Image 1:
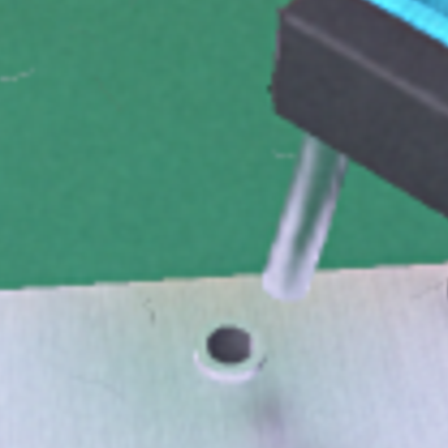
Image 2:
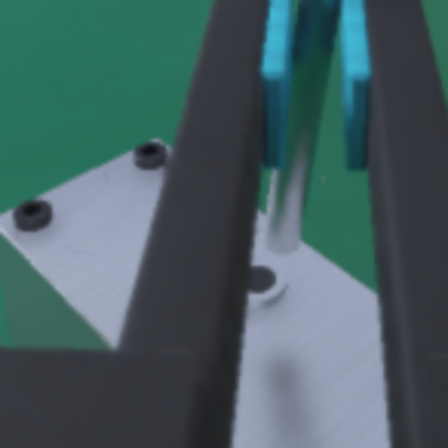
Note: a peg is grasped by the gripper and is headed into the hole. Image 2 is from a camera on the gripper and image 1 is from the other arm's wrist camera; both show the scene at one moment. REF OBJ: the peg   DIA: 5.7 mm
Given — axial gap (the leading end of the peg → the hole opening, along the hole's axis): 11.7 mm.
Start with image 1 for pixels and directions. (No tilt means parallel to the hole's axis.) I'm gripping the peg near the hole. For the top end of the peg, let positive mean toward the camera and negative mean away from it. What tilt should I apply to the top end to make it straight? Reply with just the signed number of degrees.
4
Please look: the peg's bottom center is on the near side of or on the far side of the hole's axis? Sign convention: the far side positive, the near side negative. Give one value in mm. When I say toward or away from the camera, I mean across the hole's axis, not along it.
1
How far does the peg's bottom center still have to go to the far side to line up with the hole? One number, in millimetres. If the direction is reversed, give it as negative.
-1
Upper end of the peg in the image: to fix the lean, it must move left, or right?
left
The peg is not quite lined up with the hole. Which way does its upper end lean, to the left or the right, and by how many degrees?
To the right, 7°
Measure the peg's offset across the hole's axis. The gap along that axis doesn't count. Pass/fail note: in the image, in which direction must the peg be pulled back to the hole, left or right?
Left
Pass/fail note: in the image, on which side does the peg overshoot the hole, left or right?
Right
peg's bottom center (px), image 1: [285, 283]
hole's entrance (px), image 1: [230, 345]
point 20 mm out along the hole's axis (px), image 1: [239, 236]
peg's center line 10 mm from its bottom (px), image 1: [304, 222]
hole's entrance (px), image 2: [257, 279]
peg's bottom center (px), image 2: [281, 240]
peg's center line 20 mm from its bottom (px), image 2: [298, 134]
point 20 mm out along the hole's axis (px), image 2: [255, 176]
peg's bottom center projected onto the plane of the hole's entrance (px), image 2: [281, 300]
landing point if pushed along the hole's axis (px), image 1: [277, 344]
